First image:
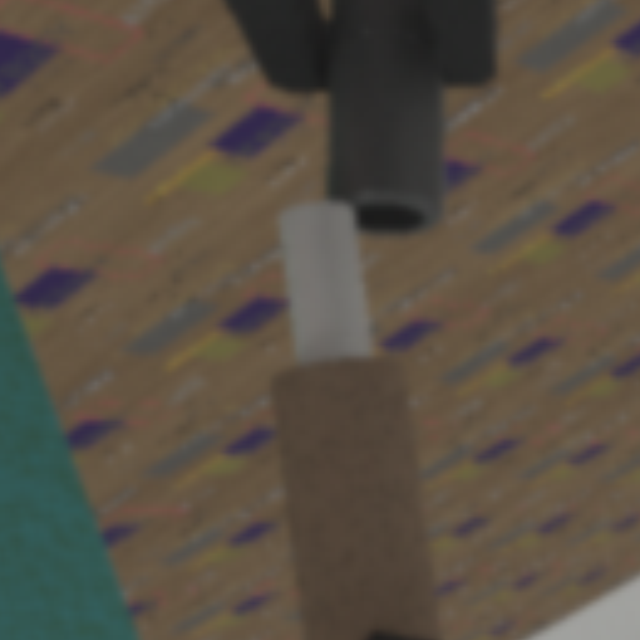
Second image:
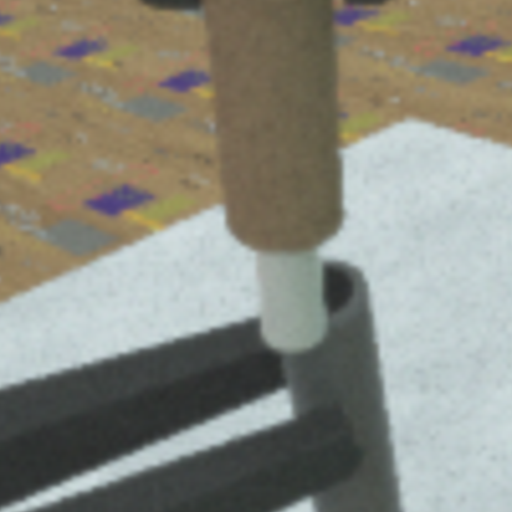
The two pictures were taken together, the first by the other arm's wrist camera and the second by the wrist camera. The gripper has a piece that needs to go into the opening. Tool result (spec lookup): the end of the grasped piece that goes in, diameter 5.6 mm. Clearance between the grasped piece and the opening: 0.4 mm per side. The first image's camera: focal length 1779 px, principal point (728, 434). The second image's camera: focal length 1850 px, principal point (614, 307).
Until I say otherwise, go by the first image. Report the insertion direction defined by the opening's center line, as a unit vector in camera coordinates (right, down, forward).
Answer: [-0.04, -0.97, 0.25]

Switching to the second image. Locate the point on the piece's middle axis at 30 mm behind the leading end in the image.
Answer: (272, 42)

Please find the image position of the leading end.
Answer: (293, 331)

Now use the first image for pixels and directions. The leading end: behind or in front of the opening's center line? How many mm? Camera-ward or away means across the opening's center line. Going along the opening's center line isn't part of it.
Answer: in front, 2 mm

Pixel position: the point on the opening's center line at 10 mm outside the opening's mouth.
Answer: (384, 339)

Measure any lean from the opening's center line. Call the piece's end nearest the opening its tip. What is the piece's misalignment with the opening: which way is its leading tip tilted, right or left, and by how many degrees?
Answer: Left, 8 degrees

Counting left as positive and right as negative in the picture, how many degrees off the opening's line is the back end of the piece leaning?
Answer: -8°

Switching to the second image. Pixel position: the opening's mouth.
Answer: (318, 290)

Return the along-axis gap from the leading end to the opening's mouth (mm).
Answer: 1 mm

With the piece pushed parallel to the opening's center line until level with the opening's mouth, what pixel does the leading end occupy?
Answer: (294, 336)

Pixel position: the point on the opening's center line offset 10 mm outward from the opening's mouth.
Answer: (304, 213)

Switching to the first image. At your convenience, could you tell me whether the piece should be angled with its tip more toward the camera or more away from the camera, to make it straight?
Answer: Away

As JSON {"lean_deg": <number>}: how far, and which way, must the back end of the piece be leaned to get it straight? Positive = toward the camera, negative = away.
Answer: {"lean_deg": 4}

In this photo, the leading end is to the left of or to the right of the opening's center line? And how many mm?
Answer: left, 5 mm

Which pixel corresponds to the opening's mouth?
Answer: (385, 218)

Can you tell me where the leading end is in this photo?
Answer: (315, 212)

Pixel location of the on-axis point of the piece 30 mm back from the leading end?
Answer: (368, 597)

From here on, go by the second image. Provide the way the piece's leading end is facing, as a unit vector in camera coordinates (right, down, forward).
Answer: [-0.05, 0.77, 0.64]

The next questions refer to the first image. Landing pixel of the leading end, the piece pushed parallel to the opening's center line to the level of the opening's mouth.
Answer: (315, 205)
